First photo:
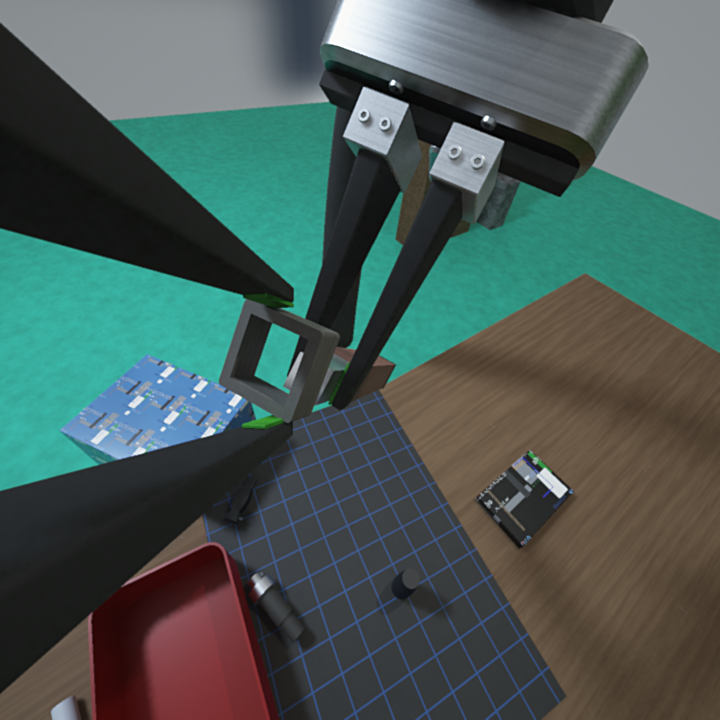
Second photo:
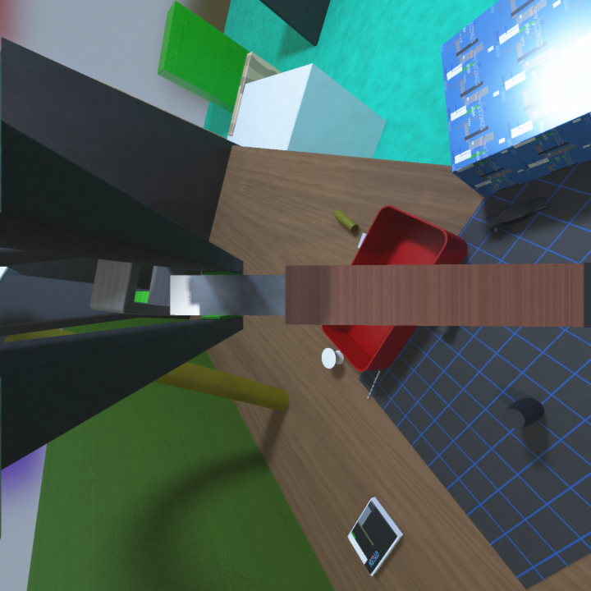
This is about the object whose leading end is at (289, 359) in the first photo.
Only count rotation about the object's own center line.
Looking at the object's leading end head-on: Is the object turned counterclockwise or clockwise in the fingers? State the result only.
counterclockwise
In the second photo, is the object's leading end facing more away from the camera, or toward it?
toward
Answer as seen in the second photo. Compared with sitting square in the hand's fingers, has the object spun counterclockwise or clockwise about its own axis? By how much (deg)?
counterclockwise, 23 degrees
